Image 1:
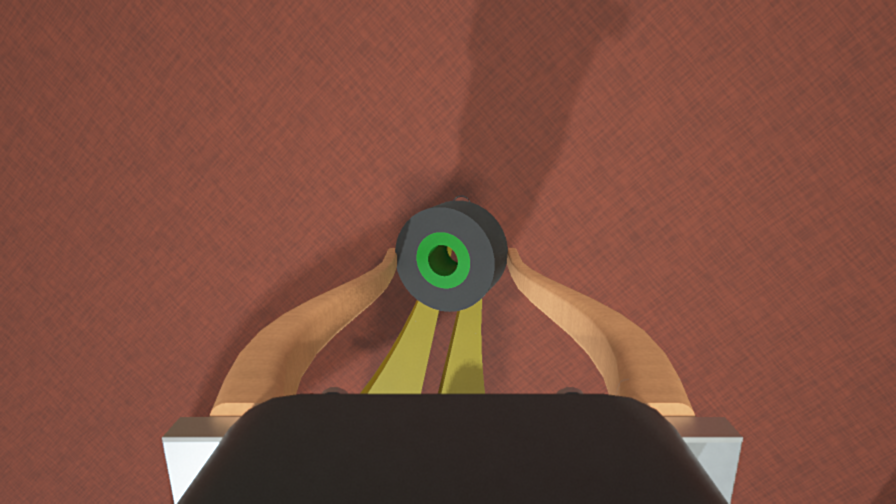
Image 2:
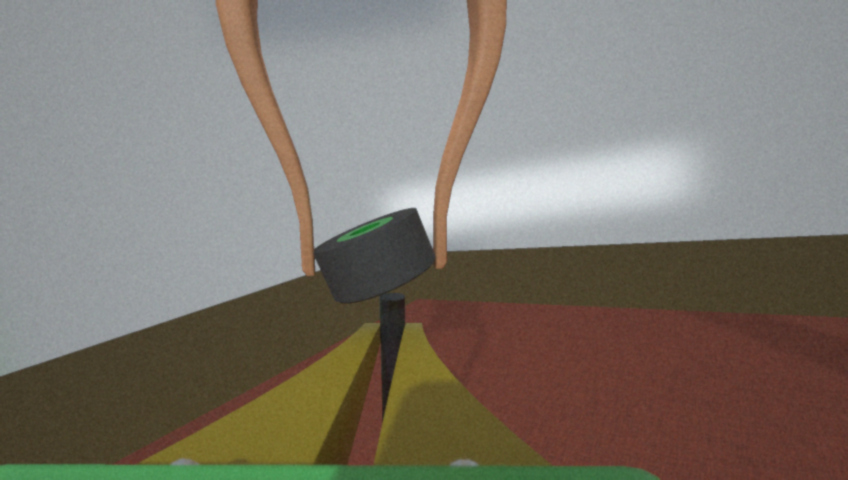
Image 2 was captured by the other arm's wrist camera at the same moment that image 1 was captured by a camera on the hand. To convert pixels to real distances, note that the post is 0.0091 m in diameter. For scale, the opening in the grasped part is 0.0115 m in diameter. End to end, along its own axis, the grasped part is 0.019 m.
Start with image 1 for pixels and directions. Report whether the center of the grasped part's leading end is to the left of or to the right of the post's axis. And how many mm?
left, 1.9 mm
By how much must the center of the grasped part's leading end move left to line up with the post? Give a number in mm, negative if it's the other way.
-1.9
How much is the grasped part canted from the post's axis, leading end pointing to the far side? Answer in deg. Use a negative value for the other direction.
4
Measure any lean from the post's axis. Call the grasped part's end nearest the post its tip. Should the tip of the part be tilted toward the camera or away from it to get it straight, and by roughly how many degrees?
Toward the camera, 4°
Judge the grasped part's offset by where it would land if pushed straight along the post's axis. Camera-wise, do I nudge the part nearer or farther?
farther
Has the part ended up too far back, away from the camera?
No
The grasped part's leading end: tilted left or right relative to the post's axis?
right
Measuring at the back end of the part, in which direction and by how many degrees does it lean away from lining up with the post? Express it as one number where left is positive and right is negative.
+21°
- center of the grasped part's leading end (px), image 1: [460, 248]
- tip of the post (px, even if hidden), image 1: [465, 246]
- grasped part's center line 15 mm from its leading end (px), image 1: [446, 258]
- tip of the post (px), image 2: [392, 296]
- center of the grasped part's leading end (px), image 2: [385, 277]
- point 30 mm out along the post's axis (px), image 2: [390, 211]
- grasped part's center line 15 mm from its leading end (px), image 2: [369, 238]
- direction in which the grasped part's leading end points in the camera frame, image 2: [0.37, 0.91, 0.20]
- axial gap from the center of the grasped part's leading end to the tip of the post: 6.8 mm
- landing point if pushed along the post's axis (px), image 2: [386, 296]
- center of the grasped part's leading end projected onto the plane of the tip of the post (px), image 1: [460, 244]
